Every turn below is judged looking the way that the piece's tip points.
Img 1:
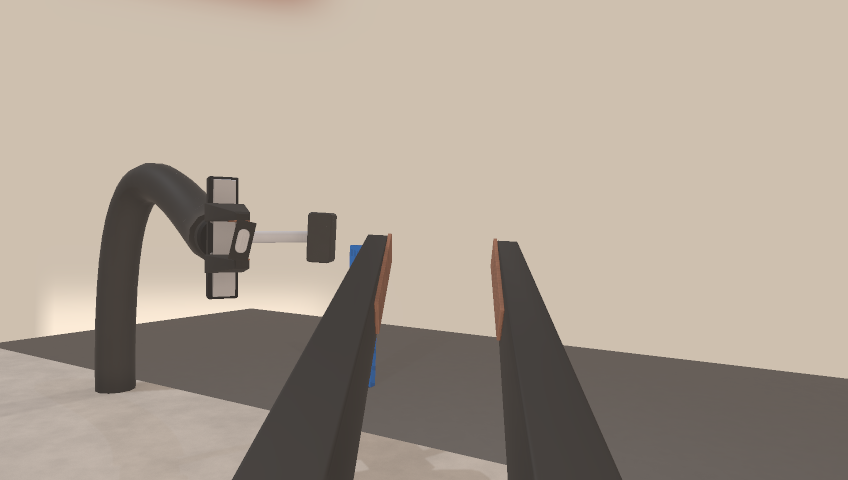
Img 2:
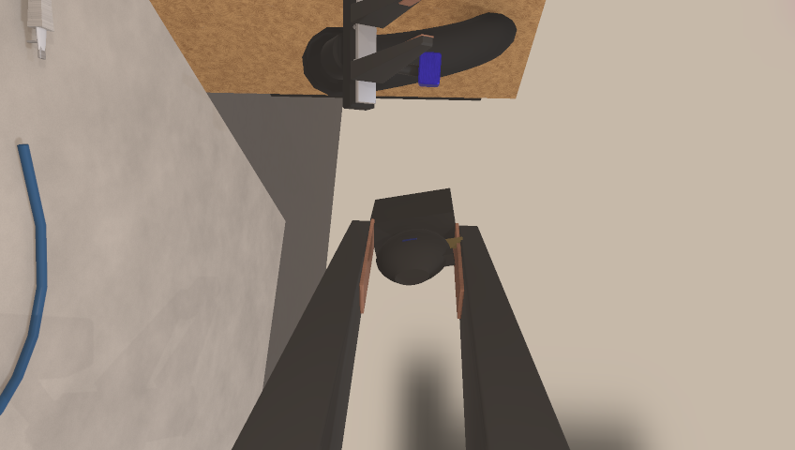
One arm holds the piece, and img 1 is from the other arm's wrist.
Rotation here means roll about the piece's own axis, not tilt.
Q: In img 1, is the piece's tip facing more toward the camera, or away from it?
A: toward
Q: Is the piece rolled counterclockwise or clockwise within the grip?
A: counterclockwise
